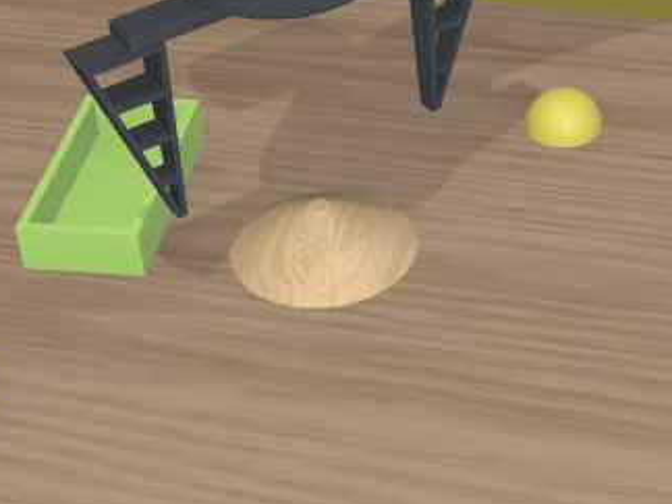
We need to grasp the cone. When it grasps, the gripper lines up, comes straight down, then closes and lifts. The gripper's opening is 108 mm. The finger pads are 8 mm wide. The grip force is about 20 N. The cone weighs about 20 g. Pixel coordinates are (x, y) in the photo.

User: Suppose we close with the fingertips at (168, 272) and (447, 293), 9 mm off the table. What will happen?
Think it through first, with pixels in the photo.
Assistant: Way in: clear.
Between the pads: nothing. They close 4 mm short of it.
Answer: The fingers miss it, and close on air.
